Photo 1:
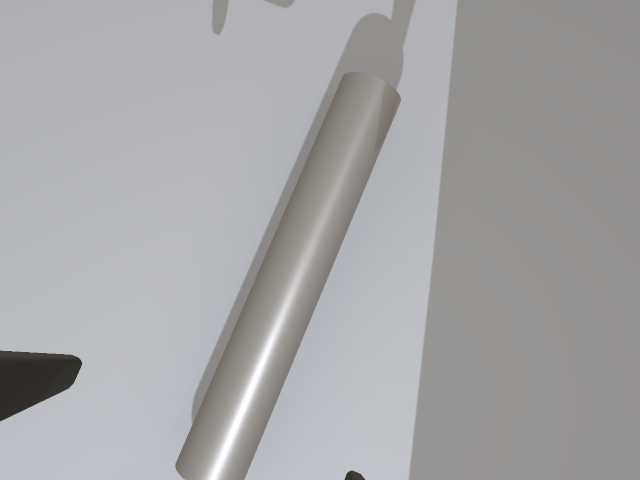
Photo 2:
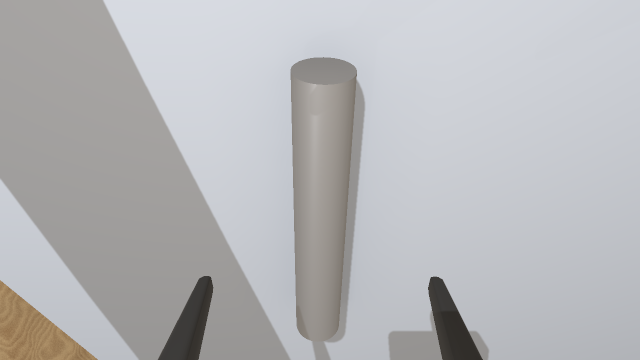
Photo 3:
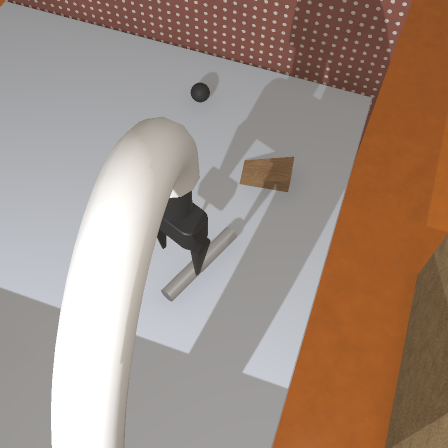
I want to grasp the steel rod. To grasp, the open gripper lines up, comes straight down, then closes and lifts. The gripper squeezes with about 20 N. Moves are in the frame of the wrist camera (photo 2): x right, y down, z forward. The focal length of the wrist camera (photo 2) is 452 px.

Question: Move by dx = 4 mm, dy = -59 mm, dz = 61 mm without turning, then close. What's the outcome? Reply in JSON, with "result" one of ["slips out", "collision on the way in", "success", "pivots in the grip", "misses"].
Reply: {"result": "pivots in the grip"}

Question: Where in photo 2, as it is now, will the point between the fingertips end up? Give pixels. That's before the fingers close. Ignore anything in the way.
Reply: [328, 120]

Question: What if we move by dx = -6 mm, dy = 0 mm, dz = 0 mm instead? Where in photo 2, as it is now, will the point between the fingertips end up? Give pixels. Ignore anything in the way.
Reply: [302, 282]

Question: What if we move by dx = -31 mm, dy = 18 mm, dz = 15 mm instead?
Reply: [231, 325]

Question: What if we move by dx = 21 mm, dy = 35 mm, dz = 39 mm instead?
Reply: [373, 347]

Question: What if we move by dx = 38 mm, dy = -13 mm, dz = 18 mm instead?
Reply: [428, 233]
